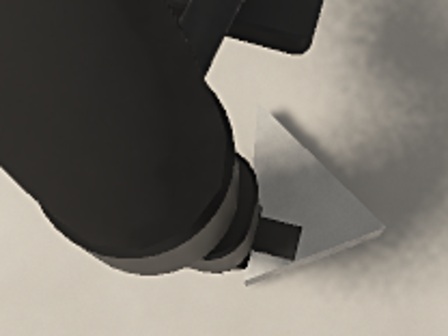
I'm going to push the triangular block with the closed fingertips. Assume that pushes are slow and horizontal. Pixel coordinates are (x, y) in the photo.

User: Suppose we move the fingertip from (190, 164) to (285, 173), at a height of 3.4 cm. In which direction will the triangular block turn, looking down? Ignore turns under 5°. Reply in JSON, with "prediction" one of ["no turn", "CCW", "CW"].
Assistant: {"prediction": "CW"}
